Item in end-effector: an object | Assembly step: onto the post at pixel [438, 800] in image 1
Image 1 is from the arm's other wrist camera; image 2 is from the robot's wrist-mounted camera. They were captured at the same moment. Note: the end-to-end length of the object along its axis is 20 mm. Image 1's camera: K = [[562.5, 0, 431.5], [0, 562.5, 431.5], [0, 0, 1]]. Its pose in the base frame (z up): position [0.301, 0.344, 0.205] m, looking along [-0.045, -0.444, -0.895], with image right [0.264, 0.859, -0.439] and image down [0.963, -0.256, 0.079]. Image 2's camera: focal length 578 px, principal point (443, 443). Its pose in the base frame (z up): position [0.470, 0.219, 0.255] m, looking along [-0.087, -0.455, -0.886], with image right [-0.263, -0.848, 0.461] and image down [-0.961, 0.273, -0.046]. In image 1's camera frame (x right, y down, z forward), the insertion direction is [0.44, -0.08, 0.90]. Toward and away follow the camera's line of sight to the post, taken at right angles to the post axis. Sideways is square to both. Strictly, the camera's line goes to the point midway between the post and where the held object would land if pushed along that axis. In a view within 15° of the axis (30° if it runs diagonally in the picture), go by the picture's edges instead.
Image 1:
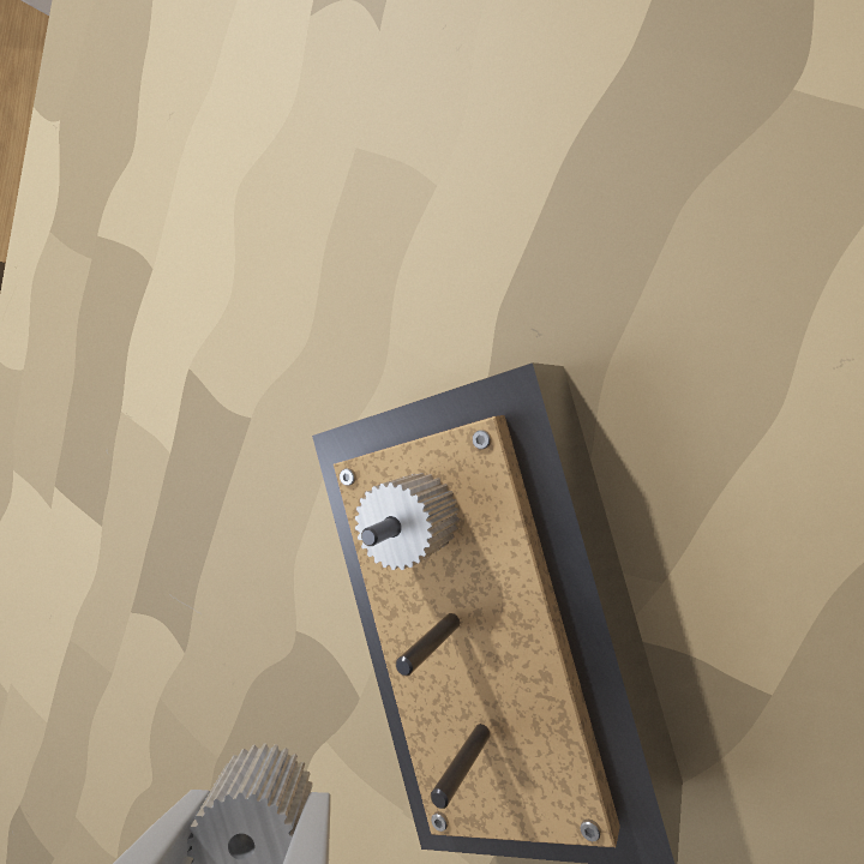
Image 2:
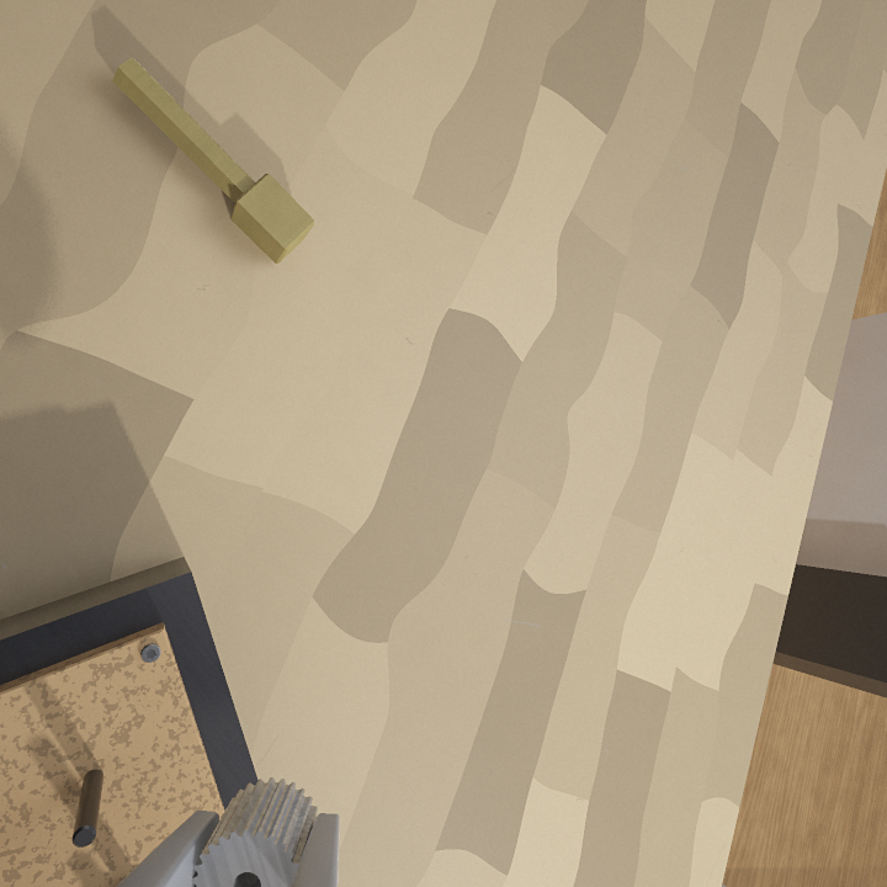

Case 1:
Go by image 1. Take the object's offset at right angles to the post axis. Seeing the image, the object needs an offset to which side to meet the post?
The right
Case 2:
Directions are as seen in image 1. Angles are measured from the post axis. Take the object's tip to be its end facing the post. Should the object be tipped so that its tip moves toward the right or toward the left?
Its tip should move toward the right.
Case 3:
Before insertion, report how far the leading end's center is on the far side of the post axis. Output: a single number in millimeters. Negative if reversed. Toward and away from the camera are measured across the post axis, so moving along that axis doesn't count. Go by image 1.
25
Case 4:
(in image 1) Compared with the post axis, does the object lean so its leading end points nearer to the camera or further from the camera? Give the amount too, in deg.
further, 20 degrees
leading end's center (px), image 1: (265, 790)
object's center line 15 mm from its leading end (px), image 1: (247, 831)
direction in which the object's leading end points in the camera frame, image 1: [-0.01, -0.02, 1.00]
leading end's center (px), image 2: (272, 825)
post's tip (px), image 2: (84, 837)
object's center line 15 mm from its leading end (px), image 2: (253, 869)
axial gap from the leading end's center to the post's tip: 17 mm
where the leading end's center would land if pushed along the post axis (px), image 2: (260, 793)
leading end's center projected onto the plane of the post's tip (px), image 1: (305, 753)
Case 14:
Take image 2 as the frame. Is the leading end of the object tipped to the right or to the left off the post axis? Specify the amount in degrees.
right, 27 degrees
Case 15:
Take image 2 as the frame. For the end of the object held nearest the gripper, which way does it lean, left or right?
left
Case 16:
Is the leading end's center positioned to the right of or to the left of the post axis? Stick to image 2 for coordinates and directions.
right
